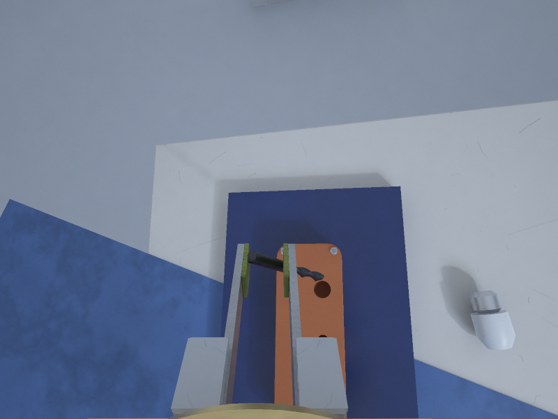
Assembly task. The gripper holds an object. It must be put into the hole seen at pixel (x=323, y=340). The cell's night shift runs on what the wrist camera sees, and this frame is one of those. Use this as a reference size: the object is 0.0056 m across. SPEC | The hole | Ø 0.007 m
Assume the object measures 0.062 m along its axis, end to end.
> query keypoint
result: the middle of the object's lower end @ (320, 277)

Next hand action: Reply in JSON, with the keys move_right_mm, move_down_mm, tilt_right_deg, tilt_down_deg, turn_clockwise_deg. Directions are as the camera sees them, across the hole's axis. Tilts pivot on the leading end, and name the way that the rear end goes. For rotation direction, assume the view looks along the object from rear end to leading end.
{"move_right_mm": -1.8, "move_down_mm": 40.3, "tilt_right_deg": 27, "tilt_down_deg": 7, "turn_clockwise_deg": 0}
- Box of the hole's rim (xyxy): [317, 334, 328, 345]
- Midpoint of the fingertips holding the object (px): (266, 253)
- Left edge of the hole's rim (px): (317, 340)
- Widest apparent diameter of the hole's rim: 11 px
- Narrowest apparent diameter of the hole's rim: 10 px
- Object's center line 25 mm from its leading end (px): (296, 270)
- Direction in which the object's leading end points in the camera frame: [0.60, 0.31, 0.73]
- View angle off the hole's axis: 9 deg
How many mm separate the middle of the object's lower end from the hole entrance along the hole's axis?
Can't tell exactly from nearly end-on: roughly 24 to 49 mm. A look from the side would help.
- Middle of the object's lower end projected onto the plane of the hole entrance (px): (323, 279)
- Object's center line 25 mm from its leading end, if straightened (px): (317, 276)
